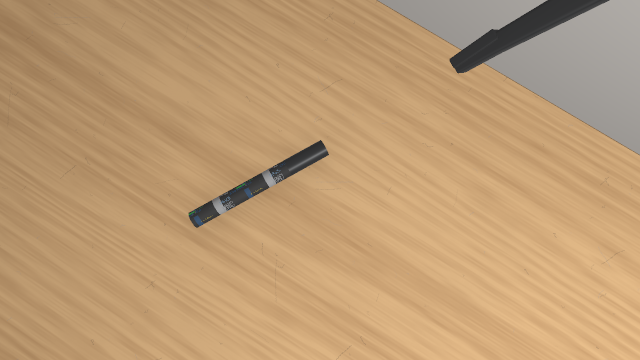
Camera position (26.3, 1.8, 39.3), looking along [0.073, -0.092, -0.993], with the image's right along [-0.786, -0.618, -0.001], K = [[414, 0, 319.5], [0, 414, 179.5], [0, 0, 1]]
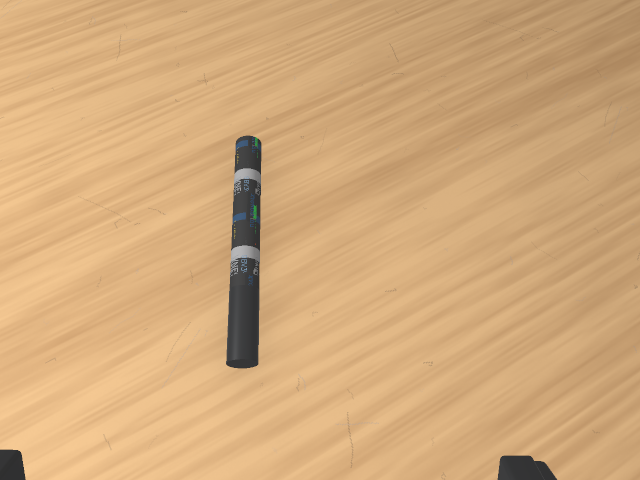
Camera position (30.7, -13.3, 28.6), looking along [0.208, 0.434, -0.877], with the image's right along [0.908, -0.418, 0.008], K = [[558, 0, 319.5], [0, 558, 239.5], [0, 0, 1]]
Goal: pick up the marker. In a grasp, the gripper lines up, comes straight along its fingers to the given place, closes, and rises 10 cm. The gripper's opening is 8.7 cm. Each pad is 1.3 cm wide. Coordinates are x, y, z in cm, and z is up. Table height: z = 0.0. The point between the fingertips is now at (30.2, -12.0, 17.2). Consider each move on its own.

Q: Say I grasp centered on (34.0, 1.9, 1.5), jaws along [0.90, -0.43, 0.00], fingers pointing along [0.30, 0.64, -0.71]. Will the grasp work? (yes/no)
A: yes

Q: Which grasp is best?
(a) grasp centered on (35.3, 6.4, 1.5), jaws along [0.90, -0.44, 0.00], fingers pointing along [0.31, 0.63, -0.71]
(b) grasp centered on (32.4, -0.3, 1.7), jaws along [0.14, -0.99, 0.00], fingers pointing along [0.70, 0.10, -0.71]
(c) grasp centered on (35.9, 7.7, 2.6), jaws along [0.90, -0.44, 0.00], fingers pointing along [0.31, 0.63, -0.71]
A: (a)

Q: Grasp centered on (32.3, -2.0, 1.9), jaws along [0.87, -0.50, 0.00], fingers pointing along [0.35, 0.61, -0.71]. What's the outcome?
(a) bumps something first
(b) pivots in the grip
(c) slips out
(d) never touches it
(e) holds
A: c
